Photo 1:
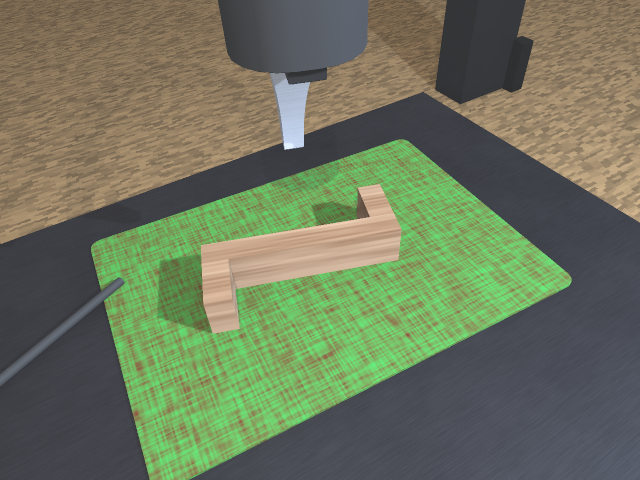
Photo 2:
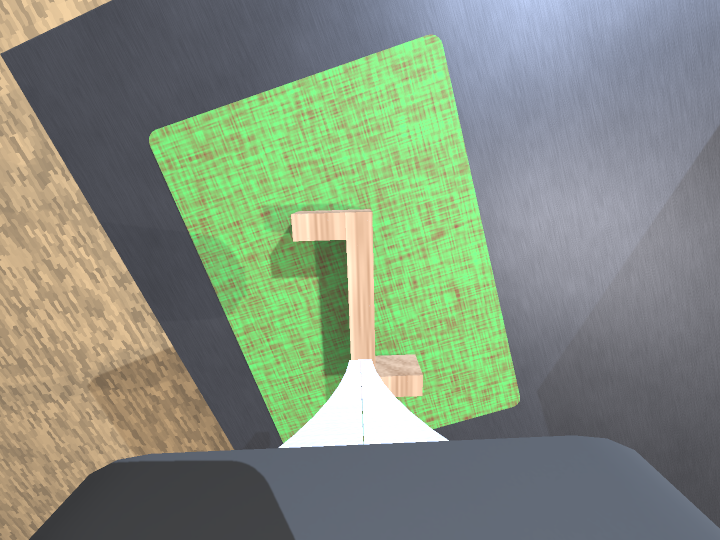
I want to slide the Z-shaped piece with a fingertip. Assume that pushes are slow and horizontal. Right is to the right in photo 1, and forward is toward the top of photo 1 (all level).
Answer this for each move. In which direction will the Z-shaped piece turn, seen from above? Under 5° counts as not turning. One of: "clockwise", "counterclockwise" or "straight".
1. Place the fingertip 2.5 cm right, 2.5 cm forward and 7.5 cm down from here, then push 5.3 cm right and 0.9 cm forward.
clockwise
